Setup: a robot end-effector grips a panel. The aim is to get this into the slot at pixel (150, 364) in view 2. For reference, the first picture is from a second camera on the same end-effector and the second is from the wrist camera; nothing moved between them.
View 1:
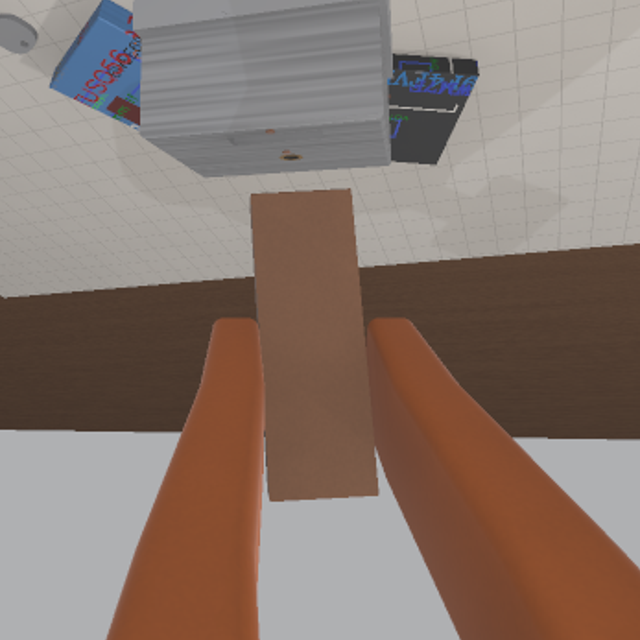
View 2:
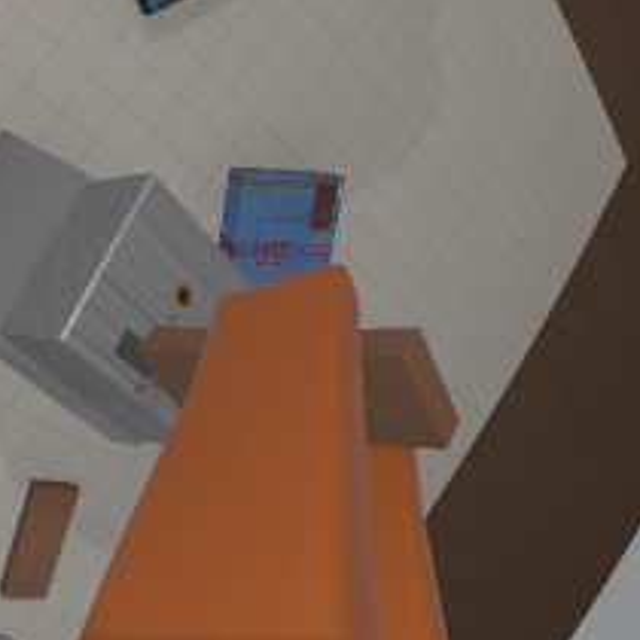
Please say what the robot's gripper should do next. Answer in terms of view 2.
Tilt the panel's tail end 3 degrees farther from the camera, pivoting on its tip. Turn it 16 degrees counterclockwise, as seen from its tail end. Shift the panel 1.7 mm up in the image and 7.3 mm farther from the camera. Then slide it straight in.
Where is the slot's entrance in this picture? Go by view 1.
(275, 138)
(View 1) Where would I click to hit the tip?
(299, 193)
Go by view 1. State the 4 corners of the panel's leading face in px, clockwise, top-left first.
(250, 193), (351, 188), (345, 194), (249, 199)
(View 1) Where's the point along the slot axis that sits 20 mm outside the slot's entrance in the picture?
(277, 225)
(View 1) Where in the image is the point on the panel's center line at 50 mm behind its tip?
(317, 438)
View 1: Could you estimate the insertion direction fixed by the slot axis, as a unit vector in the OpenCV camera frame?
[0.00, -0.99, 0.17]
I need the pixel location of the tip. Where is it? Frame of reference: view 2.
(170, 374)
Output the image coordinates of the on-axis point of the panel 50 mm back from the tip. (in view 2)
(377, 389)
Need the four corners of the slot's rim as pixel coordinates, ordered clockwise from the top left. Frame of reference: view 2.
(127, 326), (183, 375), (172, 400), (113, 352)
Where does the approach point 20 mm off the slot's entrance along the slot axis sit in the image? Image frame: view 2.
(215, 372)
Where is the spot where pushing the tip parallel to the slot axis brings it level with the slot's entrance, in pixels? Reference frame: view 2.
(125, 369)
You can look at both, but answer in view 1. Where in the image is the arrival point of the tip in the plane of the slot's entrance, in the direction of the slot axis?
(297, 130)
